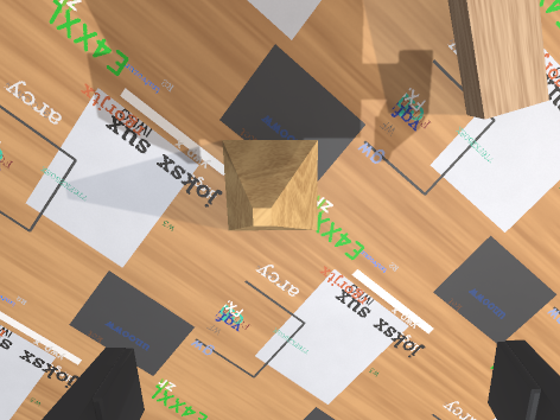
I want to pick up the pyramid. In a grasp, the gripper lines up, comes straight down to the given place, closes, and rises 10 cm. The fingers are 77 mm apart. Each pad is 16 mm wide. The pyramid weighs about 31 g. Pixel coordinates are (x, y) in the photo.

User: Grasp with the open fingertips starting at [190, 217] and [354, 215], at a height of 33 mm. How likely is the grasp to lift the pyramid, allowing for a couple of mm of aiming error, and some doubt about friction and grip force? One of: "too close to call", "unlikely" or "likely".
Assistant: likely
